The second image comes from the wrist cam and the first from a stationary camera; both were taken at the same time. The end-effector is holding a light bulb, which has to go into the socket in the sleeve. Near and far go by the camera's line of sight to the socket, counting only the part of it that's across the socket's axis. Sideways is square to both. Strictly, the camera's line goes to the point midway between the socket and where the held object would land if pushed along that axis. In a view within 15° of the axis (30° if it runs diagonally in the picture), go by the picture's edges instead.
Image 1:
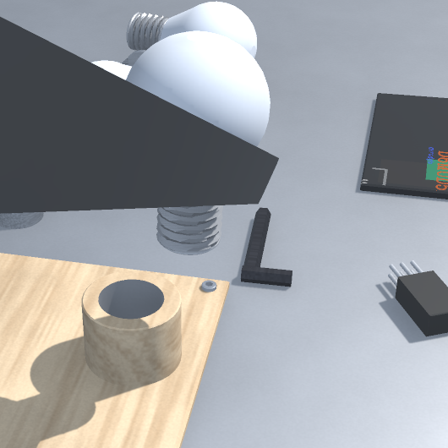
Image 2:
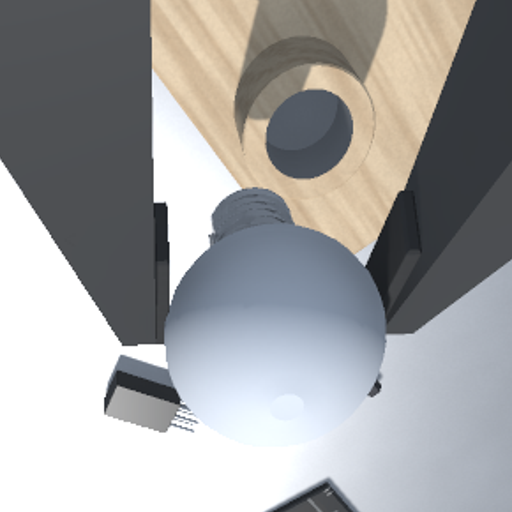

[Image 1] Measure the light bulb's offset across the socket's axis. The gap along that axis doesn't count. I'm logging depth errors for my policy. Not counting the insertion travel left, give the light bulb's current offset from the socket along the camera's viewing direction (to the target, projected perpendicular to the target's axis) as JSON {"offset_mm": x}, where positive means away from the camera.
{"offset_mm": -6}
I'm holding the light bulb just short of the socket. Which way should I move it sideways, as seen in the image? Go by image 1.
Left.
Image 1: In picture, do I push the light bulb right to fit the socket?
No
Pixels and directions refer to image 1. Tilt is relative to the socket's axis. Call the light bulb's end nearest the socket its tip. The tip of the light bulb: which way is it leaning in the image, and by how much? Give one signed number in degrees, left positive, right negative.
2°
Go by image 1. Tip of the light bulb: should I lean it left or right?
Right.
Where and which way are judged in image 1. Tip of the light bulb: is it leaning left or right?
Left.
